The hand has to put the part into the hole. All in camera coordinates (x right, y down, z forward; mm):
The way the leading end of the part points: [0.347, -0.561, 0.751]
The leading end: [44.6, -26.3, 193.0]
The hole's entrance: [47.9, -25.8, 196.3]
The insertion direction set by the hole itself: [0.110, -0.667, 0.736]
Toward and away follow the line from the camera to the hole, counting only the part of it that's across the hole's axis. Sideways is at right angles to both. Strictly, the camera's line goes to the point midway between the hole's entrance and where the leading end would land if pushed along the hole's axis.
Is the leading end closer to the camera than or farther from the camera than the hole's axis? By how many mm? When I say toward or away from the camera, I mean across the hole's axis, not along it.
closer, 3 mm

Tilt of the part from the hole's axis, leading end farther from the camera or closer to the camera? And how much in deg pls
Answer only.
farther, 9°

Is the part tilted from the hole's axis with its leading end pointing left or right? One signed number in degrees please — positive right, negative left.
12

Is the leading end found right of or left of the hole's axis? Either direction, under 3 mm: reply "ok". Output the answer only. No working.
ok
